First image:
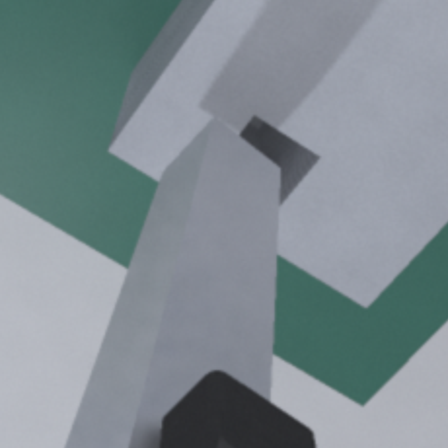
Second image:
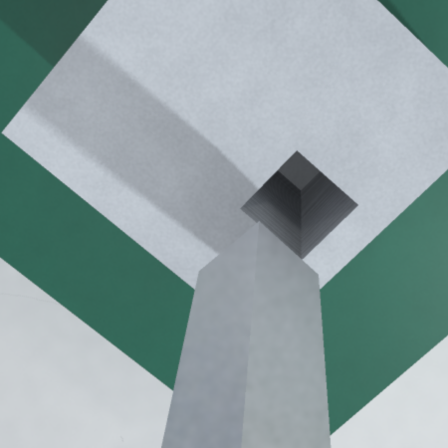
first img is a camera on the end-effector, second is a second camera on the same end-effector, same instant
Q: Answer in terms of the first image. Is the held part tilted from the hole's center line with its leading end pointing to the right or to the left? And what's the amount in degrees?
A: right, 8°

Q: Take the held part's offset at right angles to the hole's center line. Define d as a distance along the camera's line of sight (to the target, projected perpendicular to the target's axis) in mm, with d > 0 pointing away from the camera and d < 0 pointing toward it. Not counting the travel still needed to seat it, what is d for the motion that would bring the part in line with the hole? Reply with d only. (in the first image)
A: 8

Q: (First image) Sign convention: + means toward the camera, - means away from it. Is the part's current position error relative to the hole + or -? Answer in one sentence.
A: The error is +.

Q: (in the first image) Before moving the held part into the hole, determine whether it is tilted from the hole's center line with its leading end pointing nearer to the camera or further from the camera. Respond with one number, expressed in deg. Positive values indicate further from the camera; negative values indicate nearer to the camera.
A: -1

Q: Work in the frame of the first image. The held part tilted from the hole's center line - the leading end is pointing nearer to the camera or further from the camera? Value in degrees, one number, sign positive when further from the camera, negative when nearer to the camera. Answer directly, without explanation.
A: -1

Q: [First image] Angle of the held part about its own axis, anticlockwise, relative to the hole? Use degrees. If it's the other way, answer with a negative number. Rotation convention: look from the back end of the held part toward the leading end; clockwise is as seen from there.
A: -4

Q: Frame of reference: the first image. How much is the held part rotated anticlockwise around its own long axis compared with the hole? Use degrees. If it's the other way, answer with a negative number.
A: -4

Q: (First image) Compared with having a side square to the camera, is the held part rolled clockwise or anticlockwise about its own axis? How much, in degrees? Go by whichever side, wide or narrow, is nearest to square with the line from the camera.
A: clockwise, 29°
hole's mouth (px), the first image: (263, 166)
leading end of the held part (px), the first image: (220, 169)
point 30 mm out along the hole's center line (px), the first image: (277, 250)
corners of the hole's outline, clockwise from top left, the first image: (254, 114), (321, 157), (272, 215), (207, 174)
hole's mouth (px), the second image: (299, 206)
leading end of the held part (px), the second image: (258, 272)
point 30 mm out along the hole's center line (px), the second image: (298, 273)
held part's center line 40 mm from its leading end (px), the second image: (247, 436)
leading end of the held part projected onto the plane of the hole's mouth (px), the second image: (262, 243)
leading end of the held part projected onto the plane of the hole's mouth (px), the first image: (219, 138)

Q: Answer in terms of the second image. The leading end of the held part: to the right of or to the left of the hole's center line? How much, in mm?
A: left, 7 mm
